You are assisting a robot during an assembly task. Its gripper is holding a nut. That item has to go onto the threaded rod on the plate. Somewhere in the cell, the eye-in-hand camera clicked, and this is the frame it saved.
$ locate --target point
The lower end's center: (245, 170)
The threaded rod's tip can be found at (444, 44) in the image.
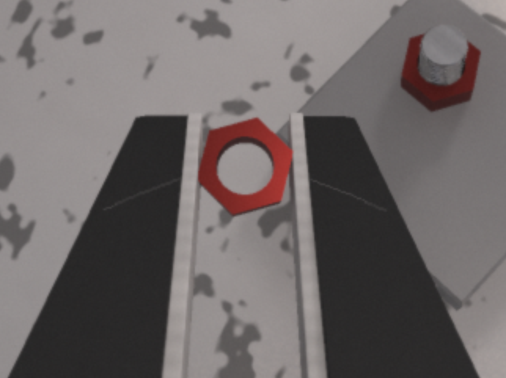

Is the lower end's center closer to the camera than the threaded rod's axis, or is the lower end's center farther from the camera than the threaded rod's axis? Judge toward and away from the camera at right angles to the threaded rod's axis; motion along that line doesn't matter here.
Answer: Closer
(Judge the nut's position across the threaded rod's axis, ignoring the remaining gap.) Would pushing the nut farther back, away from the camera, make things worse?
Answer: No
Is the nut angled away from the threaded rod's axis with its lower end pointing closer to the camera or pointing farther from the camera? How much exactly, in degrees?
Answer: 8° farther
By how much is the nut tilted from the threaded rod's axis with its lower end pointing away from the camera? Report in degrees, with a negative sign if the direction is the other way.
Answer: 8
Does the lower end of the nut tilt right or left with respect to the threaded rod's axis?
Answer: Left
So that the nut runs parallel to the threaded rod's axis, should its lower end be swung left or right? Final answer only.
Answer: Right
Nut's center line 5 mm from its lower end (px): (245, 165)
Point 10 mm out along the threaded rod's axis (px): (450, 12)
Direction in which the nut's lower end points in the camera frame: [0.00, 0.22, 0.98]
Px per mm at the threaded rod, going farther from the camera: 7.3
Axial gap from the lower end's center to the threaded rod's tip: 7 mm
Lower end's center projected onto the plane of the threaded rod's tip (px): (254, 183)
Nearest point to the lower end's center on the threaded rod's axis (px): (448, 22)
